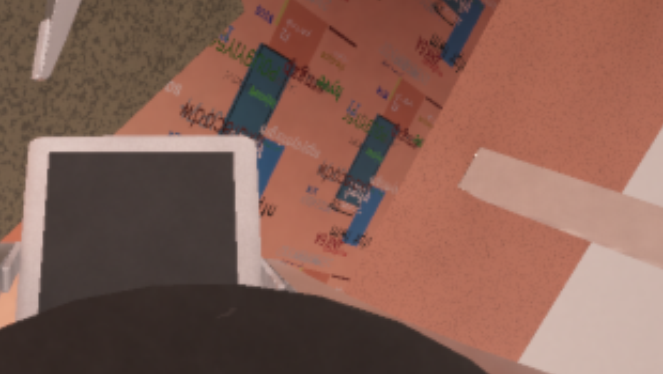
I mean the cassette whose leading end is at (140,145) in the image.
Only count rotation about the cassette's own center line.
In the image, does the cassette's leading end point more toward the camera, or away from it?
Away
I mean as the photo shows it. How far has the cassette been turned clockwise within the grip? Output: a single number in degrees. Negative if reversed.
-5
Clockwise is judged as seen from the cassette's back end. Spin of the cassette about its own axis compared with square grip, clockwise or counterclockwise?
Counterclockwise
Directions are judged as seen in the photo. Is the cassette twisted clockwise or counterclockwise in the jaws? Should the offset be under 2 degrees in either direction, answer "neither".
Counterclockwise
